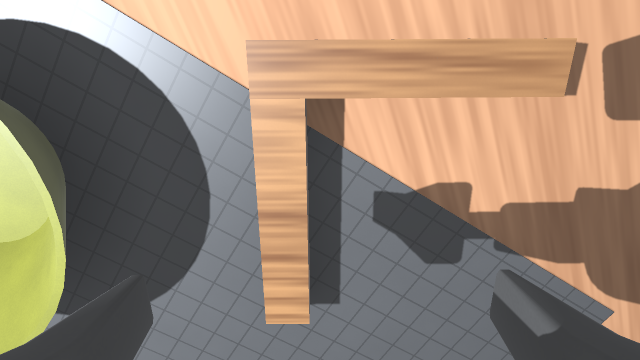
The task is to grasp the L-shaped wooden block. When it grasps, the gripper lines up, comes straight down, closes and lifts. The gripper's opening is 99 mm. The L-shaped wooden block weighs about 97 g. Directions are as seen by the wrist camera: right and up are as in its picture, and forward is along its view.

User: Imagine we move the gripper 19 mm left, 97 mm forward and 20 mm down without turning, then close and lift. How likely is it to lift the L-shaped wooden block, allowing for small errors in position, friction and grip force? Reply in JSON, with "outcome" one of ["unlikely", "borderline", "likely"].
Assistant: {"outcome": "likely"}

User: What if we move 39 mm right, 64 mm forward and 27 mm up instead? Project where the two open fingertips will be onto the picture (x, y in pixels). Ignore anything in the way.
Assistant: (298, 195) and (512, 192)

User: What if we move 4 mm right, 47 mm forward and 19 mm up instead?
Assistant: (211, 216) and (449, 213)
